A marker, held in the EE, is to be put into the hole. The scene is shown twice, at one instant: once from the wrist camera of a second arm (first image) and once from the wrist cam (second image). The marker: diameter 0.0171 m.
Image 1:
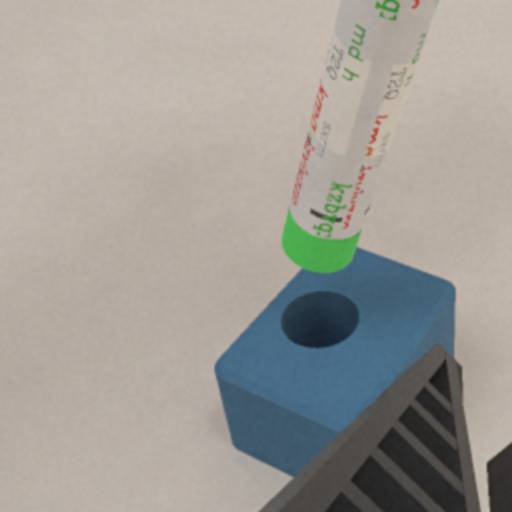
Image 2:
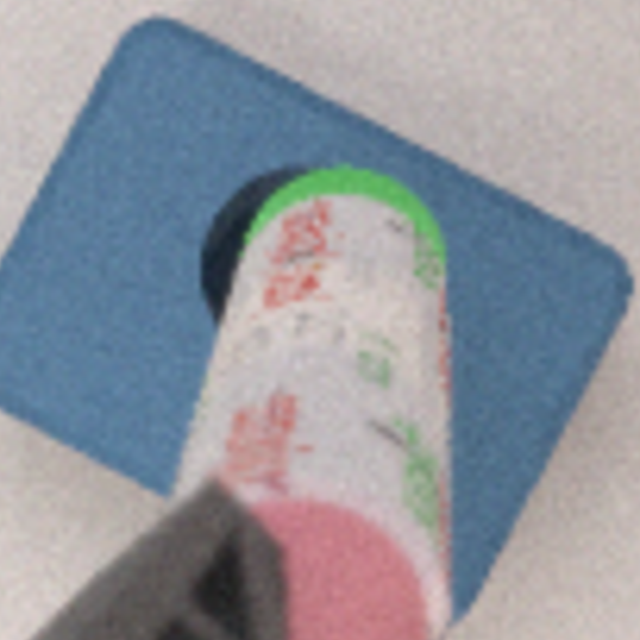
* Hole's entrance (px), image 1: [320, 318]
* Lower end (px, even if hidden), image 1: [317, 248]
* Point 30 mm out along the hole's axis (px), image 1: [308, 225]
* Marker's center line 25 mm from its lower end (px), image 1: [340, 168]
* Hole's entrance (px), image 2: [304, 269]
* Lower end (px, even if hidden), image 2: [345, 264]
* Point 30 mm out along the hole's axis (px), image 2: [304, 248]
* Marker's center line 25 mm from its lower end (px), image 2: [334, 339]
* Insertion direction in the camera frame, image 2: [0.06, 0.10, 0.99]
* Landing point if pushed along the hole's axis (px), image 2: [341, 277]
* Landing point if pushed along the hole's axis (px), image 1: [324, 308]

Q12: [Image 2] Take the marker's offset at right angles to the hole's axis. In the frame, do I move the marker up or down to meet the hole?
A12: up

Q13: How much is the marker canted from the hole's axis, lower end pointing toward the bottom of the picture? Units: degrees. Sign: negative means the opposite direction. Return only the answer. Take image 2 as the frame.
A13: -16
